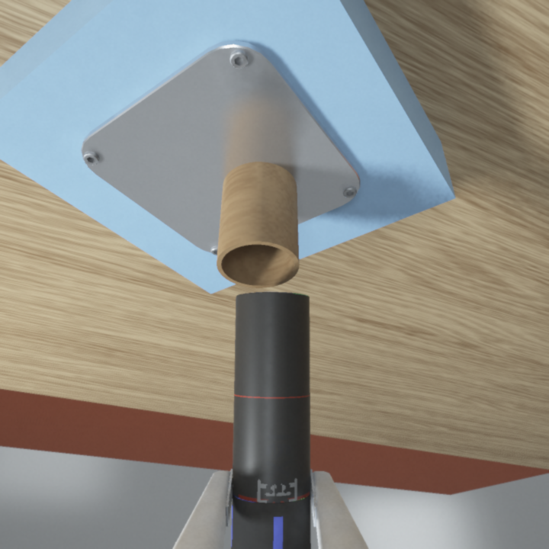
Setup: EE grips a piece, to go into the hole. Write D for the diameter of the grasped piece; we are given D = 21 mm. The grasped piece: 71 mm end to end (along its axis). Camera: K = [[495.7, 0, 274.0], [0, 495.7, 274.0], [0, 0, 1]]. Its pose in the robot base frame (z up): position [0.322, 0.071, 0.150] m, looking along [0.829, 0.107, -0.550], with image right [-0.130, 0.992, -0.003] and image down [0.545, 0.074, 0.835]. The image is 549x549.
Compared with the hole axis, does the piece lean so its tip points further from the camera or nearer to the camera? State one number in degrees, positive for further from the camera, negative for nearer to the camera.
-24

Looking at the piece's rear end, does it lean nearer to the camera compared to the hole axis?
No

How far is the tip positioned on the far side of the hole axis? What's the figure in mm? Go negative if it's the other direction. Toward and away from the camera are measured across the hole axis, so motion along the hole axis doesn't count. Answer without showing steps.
1.9

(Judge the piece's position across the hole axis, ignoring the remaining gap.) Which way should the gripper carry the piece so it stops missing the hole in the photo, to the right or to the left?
It should carry it to the left.

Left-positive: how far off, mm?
-4.4 mm

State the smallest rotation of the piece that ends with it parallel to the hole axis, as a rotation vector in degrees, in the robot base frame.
[3, -24, 0]

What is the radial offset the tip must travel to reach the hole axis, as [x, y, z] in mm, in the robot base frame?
[-1.4, -4.6, 0.0]

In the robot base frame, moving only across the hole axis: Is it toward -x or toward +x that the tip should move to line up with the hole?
-x
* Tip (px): [272, 295]
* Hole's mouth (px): [257, 266]
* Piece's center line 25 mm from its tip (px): [272, 385]
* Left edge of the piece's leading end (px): [236, 295]
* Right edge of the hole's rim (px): [294, 266]
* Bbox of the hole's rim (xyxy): [221, 244, 294, 285]
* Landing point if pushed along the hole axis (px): [272, 270]
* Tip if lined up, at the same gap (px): [257, 292]
